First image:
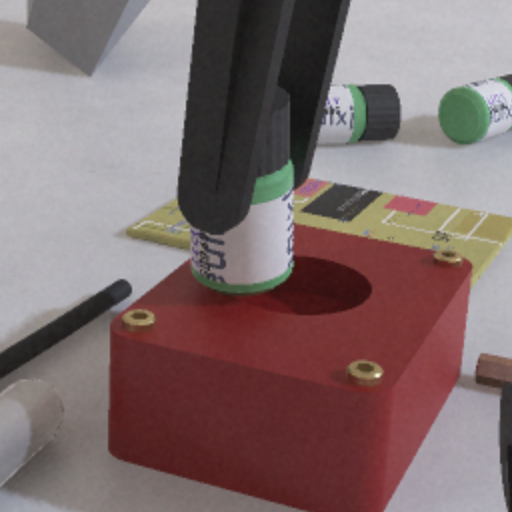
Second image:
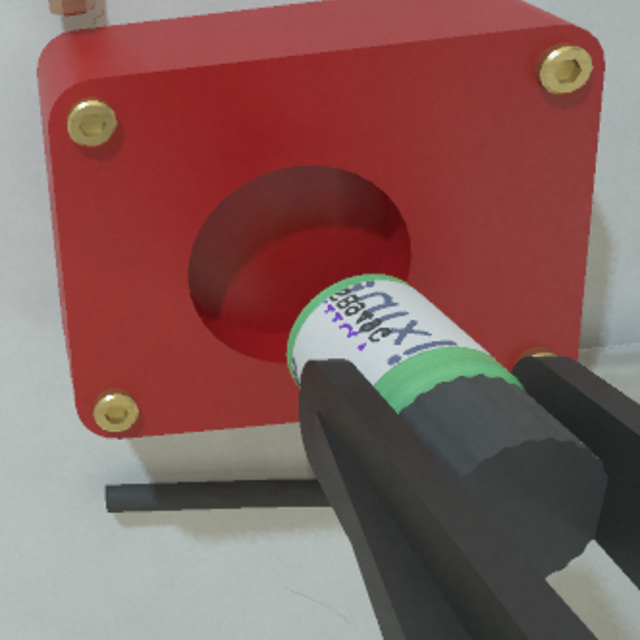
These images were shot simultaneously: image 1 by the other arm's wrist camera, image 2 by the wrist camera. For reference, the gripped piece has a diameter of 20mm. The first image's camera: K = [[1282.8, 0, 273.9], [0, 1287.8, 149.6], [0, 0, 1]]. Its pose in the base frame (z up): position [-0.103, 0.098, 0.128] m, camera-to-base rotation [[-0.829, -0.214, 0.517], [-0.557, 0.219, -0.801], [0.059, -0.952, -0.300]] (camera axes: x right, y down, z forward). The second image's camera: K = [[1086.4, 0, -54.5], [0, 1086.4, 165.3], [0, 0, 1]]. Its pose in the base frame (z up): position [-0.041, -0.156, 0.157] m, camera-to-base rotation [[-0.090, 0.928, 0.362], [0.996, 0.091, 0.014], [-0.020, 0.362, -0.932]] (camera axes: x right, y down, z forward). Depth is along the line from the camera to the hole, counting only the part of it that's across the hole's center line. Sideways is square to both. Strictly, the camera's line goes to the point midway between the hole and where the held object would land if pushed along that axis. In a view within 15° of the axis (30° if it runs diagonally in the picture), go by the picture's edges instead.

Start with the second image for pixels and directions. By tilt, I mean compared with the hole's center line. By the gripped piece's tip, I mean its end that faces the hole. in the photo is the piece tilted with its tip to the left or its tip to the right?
left
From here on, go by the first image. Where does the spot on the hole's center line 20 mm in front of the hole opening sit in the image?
[304, 189]
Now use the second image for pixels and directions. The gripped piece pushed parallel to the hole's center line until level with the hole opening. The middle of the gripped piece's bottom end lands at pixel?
[346, 326]
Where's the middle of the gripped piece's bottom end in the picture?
[351, 334]
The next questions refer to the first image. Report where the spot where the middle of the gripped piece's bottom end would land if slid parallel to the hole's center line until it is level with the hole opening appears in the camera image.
[241, 285]
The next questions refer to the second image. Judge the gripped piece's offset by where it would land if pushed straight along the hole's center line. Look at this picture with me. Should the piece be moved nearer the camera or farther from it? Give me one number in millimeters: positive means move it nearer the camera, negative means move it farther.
+11.5 mm
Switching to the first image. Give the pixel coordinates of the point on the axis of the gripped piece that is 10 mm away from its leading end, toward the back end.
[241, 230]
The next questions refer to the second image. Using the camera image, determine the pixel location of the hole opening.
[298, 267]
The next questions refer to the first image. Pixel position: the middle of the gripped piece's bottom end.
[242, 275]
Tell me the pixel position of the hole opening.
[298, 283]
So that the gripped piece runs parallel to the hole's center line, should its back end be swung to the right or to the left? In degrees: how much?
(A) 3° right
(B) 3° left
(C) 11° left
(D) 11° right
A
